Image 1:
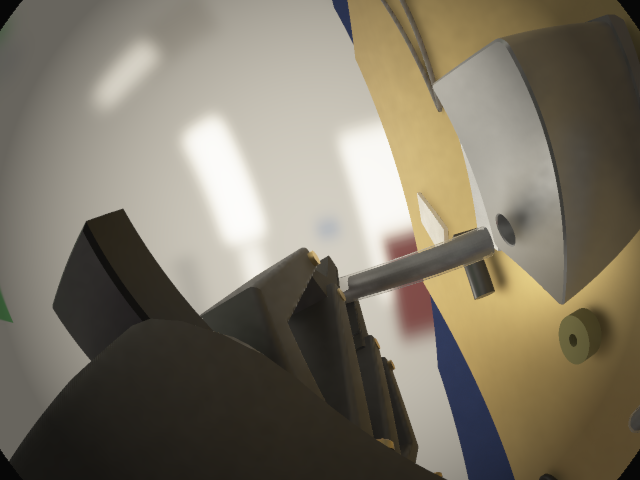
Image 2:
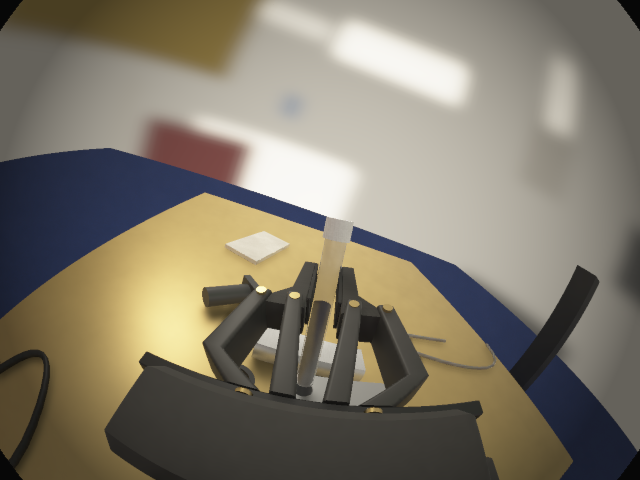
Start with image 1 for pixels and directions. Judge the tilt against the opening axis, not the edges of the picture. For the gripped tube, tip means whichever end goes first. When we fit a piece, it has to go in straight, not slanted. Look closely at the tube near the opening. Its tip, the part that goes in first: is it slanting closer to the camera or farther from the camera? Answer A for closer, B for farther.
A
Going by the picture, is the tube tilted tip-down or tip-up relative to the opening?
tip-down
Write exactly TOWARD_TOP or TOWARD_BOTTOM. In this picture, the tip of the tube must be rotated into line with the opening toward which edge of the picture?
TOWARD_TOP
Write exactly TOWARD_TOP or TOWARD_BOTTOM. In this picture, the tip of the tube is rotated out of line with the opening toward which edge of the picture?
TOWARD_BOTTOM
